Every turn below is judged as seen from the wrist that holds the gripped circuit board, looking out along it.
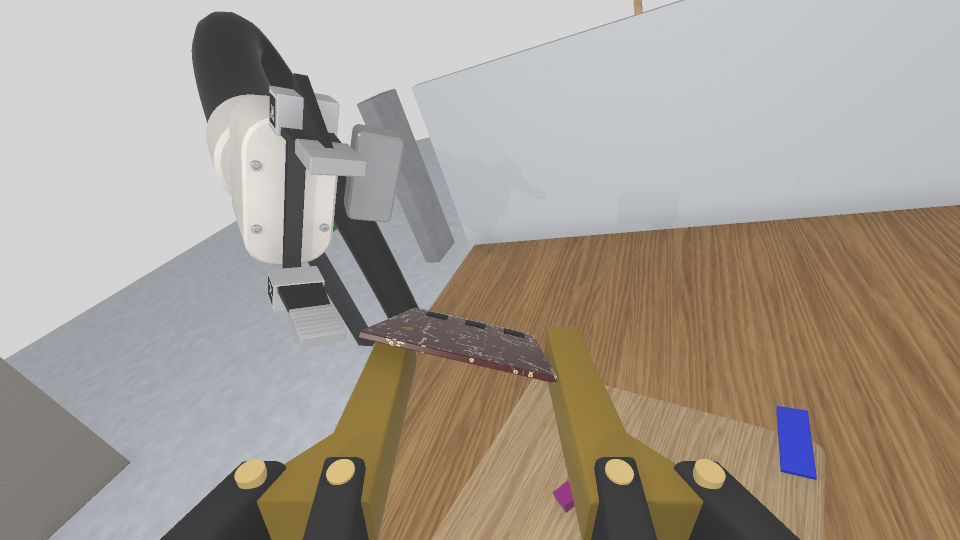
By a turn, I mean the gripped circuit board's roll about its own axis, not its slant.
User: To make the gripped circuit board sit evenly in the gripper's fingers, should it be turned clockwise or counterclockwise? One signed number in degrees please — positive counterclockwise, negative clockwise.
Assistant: 13
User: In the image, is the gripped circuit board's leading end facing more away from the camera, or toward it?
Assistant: away
